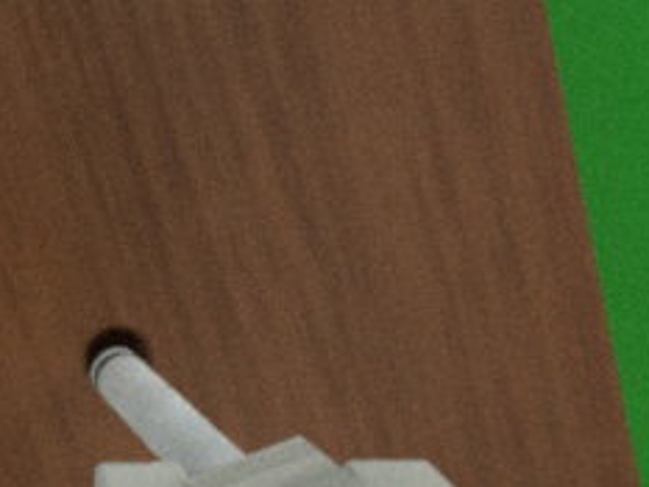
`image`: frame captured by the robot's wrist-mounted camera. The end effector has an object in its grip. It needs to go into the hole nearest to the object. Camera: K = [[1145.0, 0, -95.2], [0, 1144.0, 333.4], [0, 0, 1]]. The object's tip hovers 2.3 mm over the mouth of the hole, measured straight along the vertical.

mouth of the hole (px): (117, 359)
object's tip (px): (115, 372)
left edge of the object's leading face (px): (91, 373)
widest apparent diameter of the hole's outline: 62 px
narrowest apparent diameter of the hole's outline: 56 px
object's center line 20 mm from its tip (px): (163, 420)
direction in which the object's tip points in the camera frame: [-0.15, -0.29, 0.95]
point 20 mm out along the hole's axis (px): (151, 406)
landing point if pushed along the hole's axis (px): (112, 367)
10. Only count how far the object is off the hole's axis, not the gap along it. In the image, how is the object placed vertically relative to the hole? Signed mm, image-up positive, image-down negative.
-1.3 mm
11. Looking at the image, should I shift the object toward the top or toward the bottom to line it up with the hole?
Shift it toward the top of the image.
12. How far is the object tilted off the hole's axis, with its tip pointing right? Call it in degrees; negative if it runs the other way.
-5
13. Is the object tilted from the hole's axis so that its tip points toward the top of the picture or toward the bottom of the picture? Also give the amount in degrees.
0 degrees
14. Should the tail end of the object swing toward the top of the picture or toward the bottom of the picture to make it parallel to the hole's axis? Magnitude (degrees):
0 degrees
